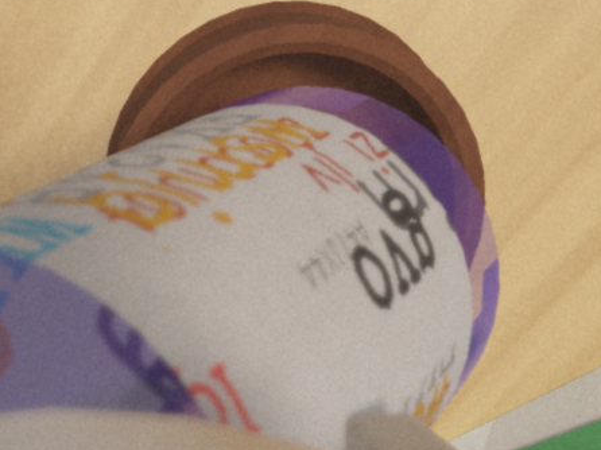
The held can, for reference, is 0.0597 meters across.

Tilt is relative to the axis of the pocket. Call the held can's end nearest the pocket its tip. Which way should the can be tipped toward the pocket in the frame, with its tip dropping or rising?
dropping
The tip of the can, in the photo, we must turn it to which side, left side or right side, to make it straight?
left
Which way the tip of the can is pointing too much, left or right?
It points too much to the right.
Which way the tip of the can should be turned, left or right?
It should be turned to the left.
